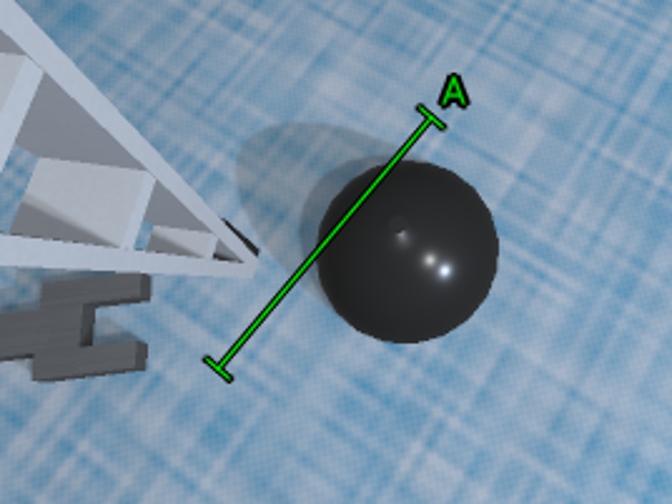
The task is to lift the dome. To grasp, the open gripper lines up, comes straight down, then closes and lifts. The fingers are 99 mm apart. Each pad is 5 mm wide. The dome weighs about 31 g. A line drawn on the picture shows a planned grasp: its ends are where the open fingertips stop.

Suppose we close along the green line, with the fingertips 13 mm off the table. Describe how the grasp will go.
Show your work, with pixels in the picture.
Open fingertips: (217, 368) and (431, 117)
Way in: clear.
The fingers overlap it by 11 mm from their tips.
They only catch its edge, so the first finger pushes it aside.
Answer: A finger catches its edge, and pushes it aside.
